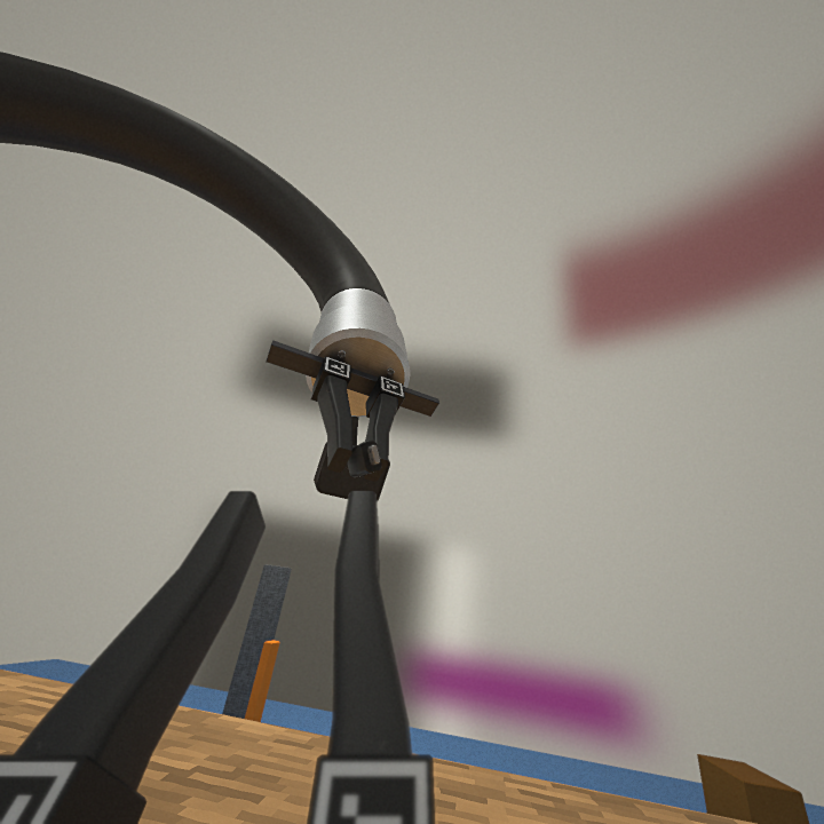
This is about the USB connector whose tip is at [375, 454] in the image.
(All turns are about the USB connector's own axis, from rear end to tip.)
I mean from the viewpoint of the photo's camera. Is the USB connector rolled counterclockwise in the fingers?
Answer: Yes

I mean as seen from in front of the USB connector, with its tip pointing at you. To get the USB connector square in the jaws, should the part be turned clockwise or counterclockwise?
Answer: Clockwise

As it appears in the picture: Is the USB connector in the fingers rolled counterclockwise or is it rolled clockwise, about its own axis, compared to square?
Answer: Counterclockwise

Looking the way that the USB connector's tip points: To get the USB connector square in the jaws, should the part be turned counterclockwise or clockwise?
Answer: Counterclockwise
